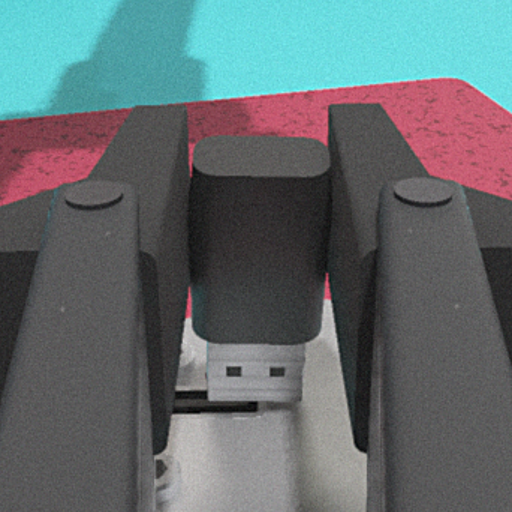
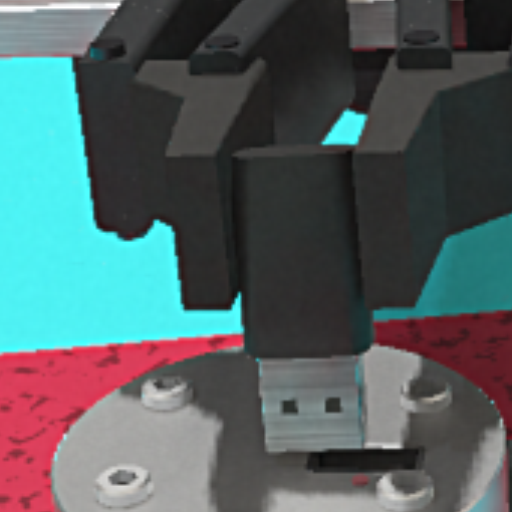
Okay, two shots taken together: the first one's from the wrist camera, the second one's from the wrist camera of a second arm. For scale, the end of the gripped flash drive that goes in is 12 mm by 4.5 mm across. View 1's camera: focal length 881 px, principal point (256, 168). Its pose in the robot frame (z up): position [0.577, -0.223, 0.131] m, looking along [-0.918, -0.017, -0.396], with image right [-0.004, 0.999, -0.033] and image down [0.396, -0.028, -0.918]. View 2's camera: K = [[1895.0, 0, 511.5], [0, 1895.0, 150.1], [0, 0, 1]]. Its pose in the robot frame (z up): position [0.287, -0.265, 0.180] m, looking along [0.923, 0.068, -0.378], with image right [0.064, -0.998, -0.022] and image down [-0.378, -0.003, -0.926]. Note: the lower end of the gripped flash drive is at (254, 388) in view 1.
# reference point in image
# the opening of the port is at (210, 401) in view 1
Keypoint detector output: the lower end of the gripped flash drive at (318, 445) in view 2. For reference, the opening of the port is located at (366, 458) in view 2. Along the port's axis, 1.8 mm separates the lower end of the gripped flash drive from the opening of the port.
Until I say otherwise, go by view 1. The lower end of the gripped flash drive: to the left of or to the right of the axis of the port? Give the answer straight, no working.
right
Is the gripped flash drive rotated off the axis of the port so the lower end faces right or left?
left
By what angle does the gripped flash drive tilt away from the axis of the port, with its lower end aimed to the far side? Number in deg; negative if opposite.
13
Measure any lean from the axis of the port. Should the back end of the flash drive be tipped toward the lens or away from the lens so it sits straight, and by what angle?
Away from the lens, 13°
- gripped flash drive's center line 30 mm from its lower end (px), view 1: (260, 203)
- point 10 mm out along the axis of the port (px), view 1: (206, 336)
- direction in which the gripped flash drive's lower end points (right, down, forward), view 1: [-0.02, 0.81, 0.58]
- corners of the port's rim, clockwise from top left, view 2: (318, 447), (419, 448), (414, 470), (312, 468)
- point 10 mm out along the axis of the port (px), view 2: (361, 386)
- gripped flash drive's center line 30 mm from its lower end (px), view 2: (298, 203)
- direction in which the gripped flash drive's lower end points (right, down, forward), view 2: [0.06, 0.98, 0.17]
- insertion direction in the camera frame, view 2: [0.02, 0.93, 0.38]
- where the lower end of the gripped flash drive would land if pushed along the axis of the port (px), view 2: (318, 458)
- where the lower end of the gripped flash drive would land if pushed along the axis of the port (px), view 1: (255, 399)
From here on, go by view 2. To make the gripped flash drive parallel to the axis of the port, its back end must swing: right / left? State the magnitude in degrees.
right, 1°
